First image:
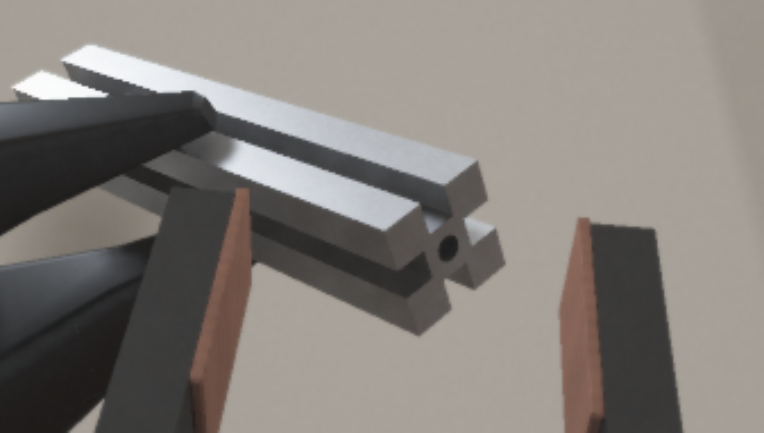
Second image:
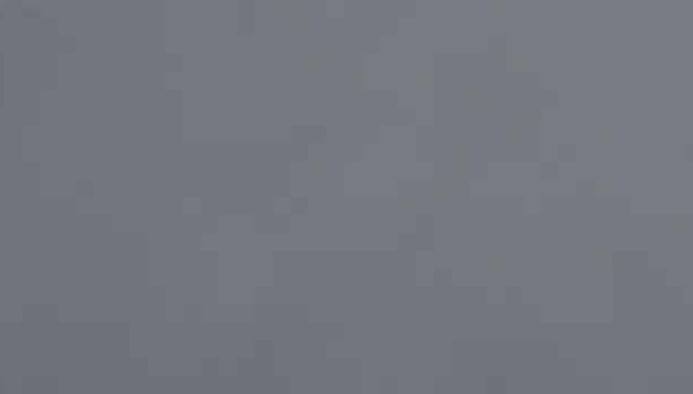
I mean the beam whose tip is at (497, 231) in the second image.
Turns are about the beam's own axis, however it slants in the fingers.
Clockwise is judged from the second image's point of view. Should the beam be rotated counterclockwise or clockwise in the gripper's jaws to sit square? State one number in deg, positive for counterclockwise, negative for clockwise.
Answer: -15
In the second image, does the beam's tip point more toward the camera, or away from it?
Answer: Away
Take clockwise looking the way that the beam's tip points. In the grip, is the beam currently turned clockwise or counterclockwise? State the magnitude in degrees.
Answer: Counterclockwise, 15°
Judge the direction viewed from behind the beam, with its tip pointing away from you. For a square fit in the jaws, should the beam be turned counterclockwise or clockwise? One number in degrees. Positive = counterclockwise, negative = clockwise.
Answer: -15
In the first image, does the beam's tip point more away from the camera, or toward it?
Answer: Toward
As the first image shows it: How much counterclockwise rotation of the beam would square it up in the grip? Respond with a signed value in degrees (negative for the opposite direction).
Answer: 15
